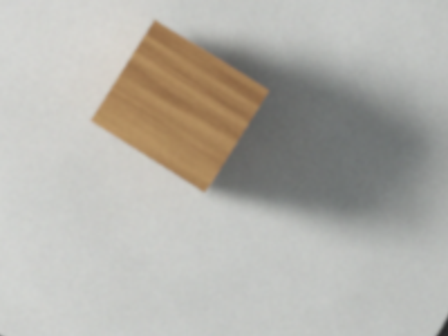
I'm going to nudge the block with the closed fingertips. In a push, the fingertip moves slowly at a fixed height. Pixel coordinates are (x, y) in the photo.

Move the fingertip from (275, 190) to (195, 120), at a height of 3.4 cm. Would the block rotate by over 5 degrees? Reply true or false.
false
